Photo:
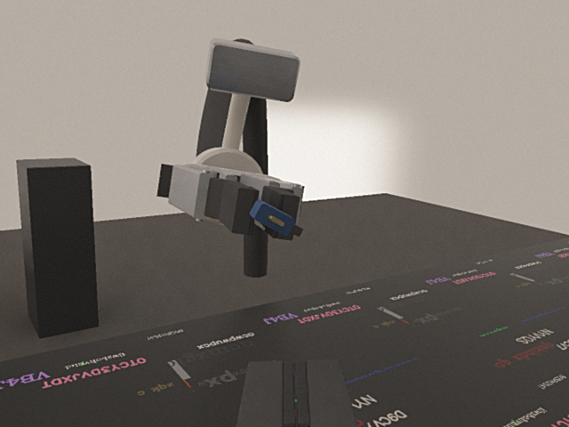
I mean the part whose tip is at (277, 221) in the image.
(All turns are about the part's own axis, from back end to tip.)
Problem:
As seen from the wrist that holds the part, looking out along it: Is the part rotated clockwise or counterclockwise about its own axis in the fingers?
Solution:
counterclockwise
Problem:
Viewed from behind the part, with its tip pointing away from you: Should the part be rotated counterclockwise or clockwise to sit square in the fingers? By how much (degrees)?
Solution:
clockwise, 20°
